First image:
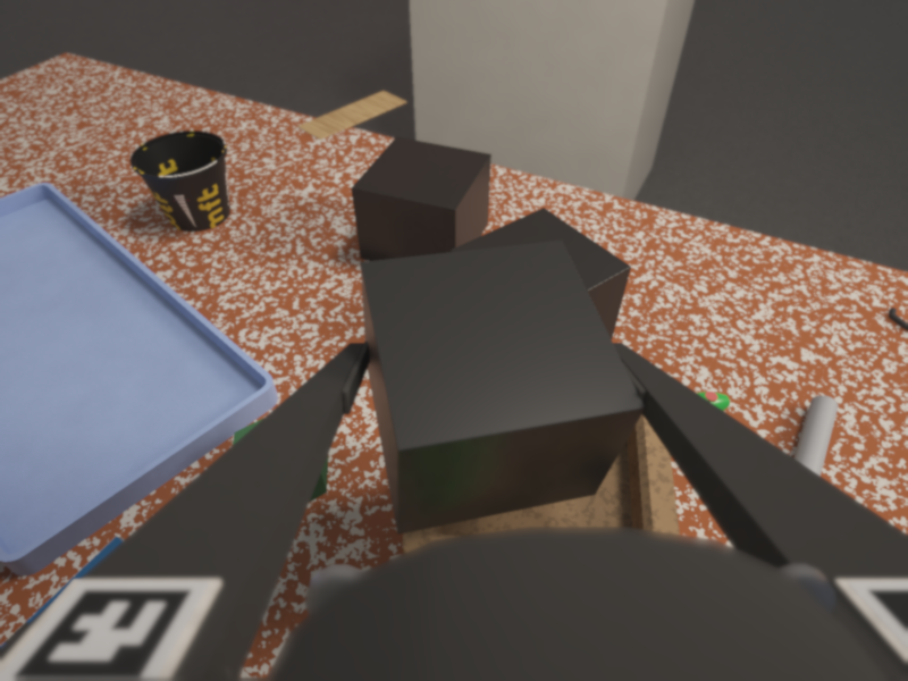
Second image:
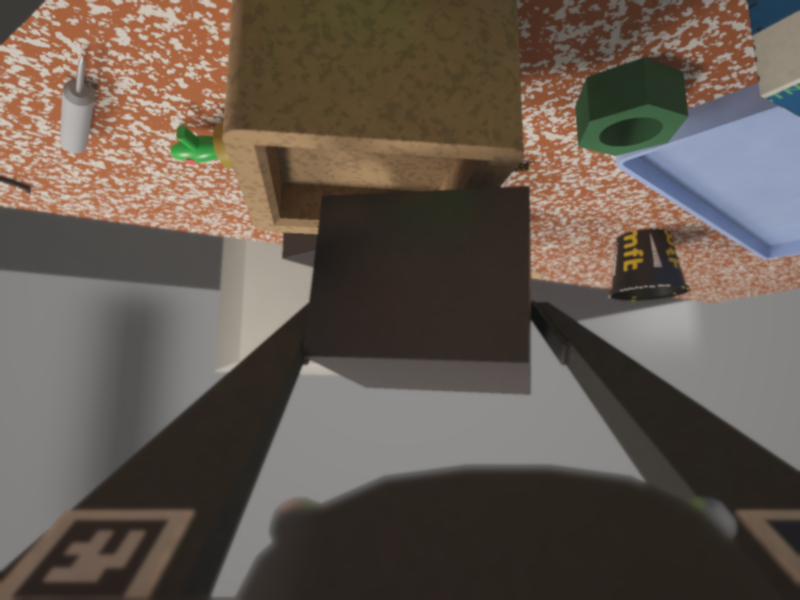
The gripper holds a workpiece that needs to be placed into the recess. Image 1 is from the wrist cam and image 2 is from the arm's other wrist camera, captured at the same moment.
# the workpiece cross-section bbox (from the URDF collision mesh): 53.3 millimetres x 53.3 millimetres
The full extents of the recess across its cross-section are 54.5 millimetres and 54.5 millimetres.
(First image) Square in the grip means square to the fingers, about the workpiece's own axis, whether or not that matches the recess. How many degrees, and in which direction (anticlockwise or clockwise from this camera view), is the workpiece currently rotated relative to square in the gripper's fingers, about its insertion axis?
13°, anticlockwise
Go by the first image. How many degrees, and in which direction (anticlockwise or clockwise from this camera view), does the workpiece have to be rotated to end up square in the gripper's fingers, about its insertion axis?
13°, clockwise
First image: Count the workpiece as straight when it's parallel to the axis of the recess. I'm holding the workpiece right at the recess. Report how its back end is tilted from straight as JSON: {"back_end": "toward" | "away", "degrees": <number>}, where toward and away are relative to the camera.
{"back_end": "toward", "degrees": 5}
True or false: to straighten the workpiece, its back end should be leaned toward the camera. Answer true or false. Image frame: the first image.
false
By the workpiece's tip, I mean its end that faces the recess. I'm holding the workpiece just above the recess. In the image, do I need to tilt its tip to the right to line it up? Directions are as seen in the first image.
Yes
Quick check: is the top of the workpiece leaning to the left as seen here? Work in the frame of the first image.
No.
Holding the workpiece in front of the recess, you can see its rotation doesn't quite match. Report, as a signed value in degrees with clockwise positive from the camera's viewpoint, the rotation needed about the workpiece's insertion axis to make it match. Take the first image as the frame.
+22 degrees
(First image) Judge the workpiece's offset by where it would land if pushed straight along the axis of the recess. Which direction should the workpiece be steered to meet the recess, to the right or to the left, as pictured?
It should be steered to the right.
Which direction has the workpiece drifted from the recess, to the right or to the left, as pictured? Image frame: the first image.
It has drifted to the left.
